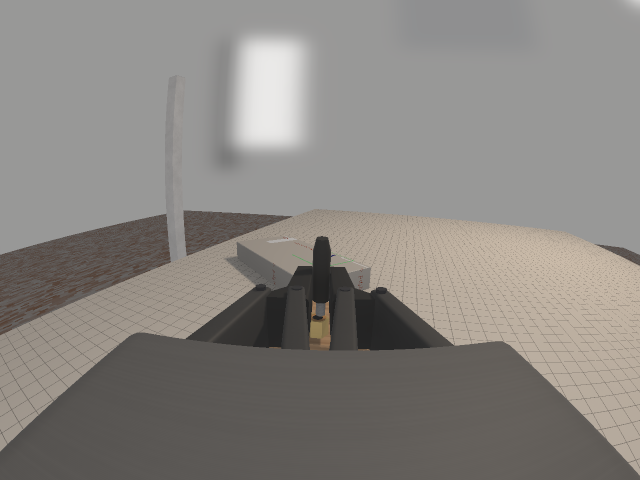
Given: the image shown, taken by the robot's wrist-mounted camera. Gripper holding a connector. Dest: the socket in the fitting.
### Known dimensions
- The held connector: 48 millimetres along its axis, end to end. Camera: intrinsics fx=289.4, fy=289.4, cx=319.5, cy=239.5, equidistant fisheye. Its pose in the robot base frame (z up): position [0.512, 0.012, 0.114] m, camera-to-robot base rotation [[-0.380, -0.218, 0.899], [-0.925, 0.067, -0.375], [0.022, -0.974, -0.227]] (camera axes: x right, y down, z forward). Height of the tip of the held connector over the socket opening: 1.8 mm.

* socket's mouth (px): [317, 317]
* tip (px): [320, 314]
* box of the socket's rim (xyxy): [312, 315, 322, 319]
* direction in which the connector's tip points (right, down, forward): [-0.02, 0.94, 0.35]
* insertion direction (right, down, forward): [-0.02, 0.97, 0.23]
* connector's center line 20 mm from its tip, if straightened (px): [321, 283]
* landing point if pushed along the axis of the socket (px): [320, 317]

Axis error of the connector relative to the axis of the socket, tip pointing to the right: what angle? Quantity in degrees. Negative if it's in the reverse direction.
0

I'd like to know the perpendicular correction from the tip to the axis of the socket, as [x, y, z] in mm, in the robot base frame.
[0.6, 1.4, 0.0]

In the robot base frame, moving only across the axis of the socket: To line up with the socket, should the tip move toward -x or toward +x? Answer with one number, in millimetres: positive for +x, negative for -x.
+0.6

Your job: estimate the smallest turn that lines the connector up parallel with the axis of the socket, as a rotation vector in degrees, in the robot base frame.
[3, 7, 0]

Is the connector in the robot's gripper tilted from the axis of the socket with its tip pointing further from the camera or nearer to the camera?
further

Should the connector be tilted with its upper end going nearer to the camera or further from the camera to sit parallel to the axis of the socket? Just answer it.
further
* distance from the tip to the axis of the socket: 1.5 mm
